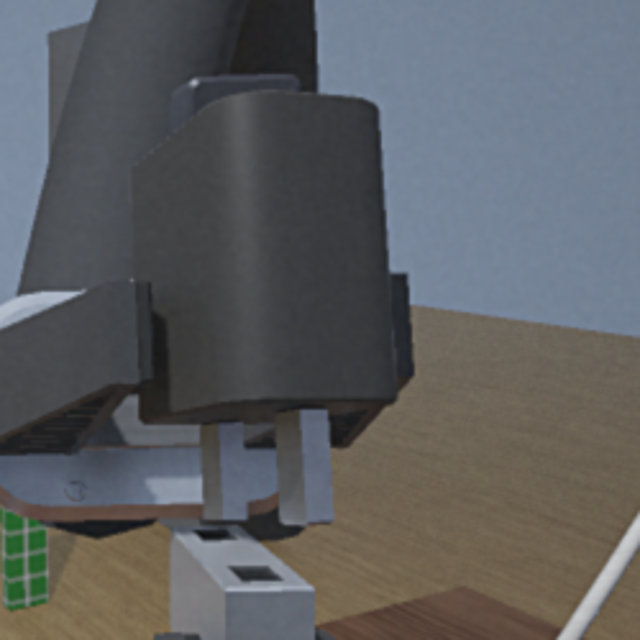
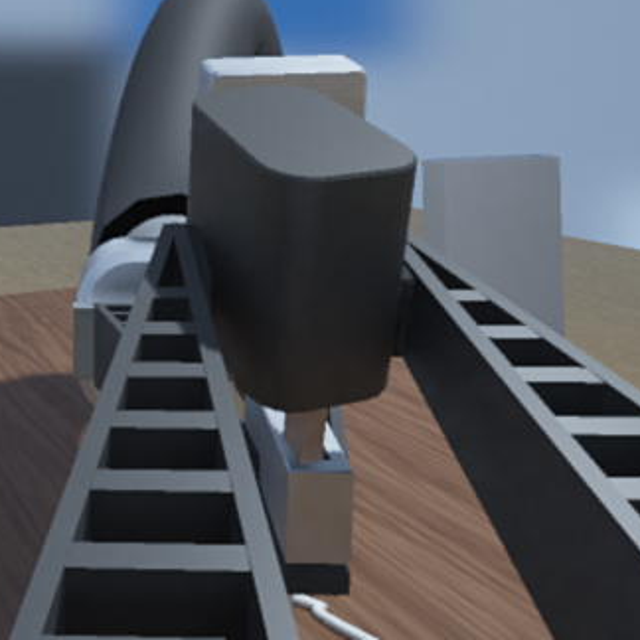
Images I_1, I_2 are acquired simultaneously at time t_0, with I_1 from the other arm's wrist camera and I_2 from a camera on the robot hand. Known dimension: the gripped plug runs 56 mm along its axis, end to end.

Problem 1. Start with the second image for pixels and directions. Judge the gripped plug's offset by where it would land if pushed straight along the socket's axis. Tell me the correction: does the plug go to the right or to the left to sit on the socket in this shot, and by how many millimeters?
To the right, 4.0 millimeters

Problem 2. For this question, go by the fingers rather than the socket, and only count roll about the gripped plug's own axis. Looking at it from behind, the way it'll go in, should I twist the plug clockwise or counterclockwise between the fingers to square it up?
clockwise

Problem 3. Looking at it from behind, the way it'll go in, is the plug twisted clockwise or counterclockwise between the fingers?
counterclockwise

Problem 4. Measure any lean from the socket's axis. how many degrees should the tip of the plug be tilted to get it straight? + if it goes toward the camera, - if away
+11°

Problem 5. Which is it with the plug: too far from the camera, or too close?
Too close to the camera, 4.8 mm.

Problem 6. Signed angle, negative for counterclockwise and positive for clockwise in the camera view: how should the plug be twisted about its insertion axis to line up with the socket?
15°

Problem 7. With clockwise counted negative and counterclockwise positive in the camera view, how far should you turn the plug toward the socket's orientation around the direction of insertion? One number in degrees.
-15°

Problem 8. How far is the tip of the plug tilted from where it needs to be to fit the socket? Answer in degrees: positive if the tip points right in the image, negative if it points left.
-3°
